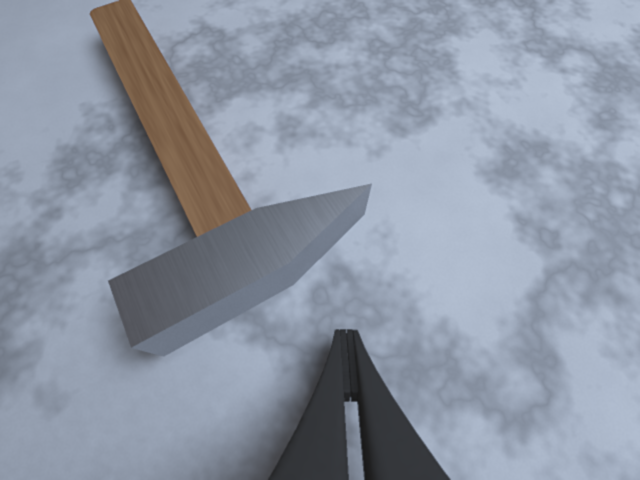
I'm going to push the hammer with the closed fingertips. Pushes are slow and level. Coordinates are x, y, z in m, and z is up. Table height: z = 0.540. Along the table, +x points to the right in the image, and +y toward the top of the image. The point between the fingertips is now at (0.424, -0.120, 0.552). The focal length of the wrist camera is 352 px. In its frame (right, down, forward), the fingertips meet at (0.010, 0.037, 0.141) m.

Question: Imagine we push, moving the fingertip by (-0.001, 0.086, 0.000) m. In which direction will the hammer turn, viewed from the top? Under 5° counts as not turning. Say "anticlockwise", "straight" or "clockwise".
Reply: anticlockwise
